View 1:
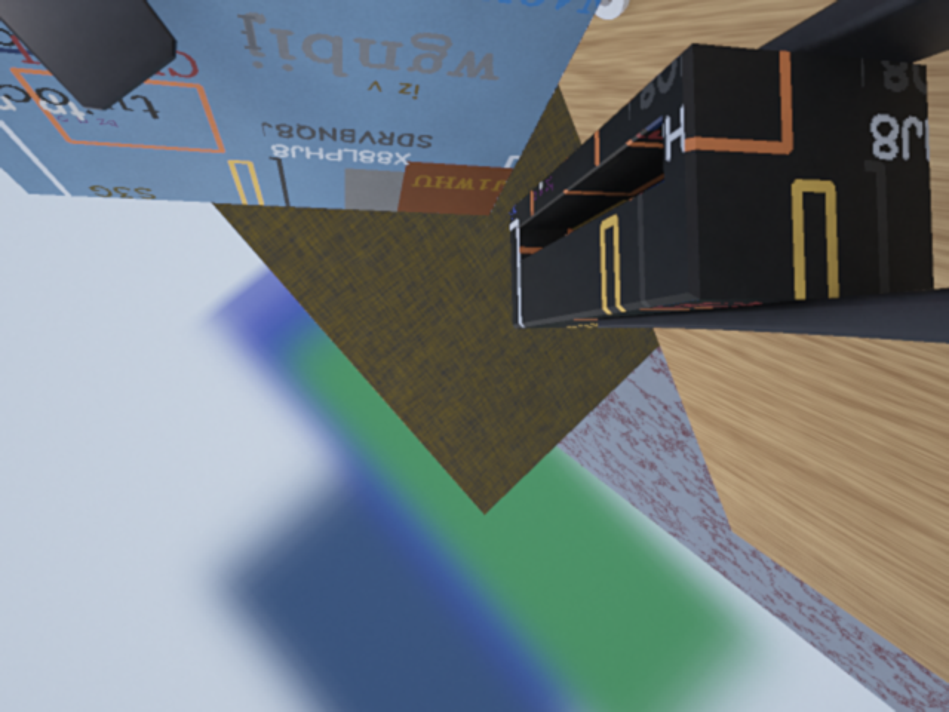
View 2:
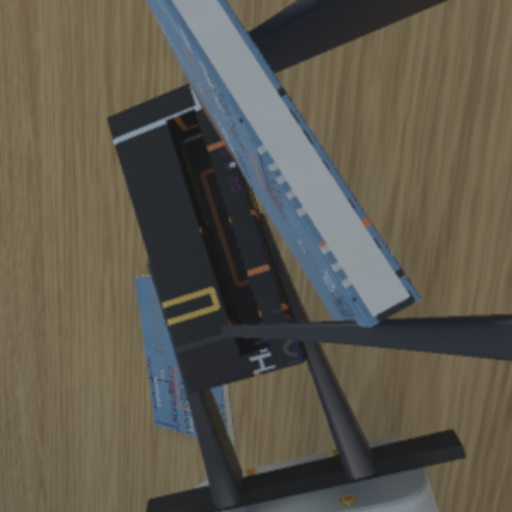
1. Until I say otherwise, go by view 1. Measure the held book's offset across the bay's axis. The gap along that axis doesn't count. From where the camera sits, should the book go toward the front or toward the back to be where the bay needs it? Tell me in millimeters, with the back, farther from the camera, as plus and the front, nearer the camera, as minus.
-6.5 mm

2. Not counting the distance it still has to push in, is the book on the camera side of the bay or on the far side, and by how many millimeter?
On the far side, 6.5 mm.

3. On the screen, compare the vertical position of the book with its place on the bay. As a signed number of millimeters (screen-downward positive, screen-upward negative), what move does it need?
+18.9 mm

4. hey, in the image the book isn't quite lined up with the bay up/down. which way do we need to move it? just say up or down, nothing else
down
